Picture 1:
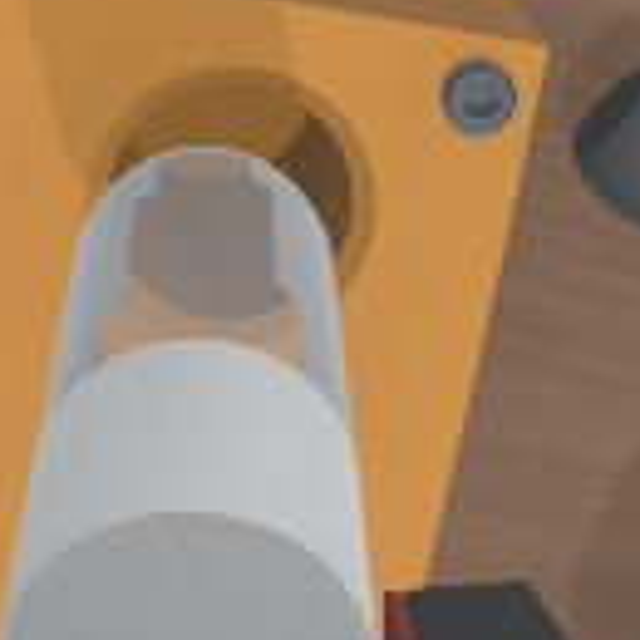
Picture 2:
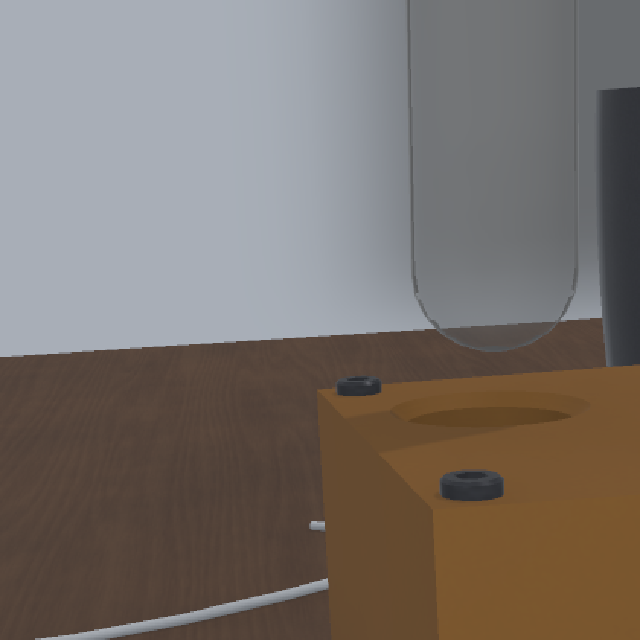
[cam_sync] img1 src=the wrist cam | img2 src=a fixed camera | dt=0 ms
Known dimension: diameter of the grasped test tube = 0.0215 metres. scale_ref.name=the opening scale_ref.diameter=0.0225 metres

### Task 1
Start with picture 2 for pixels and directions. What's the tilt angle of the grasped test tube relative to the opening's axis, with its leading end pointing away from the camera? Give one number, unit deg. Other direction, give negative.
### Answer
1.9
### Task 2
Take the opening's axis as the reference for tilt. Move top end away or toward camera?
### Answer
away
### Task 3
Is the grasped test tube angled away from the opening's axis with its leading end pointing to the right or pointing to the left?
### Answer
left
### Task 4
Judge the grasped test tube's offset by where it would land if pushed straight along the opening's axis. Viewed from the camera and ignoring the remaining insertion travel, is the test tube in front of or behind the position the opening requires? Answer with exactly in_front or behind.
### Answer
in_front
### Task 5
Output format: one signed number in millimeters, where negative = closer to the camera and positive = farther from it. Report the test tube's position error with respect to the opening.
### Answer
-2.4
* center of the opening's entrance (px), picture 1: [230, 209]
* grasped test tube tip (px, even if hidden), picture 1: [204, 237]
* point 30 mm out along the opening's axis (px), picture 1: [246, 315]
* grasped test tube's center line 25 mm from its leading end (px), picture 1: [200, 335]
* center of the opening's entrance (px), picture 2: [488, 408]
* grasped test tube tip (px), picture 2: [494, 349]
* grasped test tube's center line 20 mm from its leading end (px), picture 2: [492, 201]
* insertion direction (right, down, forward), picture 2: [0.08, 0.99, 0.14]
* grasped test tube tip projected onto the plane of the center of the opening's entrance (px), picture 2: [497, 411]
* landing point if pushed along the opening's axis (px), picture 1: [201, 209]
